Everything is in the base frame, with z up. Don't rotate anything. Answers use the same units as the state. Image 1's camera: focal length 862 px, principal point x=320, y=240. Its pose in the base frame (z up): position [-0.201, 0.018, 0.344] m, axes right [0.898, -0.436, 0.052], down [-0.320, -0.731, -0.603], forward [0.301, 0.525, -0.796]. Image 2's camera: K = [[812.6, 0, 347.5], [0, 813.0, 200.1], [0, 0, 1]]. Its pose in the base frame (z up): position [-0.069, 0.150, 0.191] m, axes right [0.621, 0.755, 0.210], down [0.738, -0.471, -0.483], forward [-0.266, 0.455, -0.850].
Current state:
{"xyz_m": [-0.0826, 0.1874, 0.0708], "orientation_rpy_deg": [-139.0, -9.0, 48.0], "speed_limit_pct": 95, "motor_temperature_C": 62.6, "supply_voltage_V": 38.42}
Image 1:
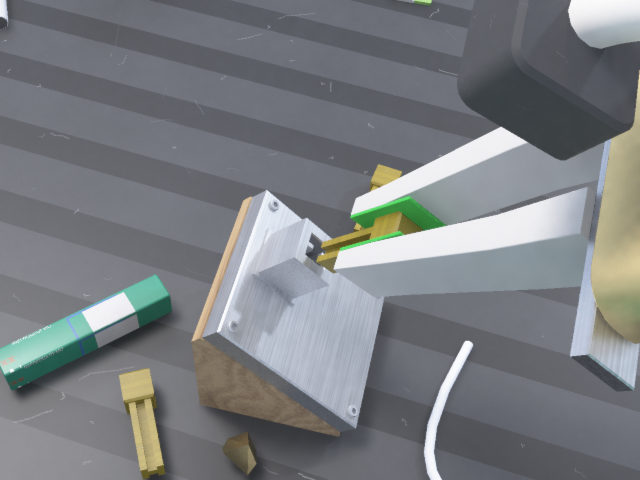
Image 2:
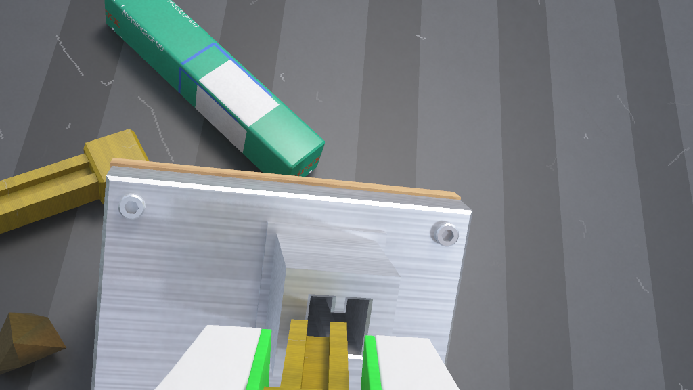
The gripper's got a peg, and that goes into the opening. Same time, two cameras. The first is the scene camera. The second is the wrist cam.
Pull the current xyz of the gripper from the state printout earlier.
[-0.0826, 0.1874, 0.0708]

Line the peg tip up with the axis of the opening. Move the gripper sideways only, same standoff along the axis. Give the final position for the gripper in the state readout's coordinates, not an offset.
[-0.0811, 0.1915, 0.0721]
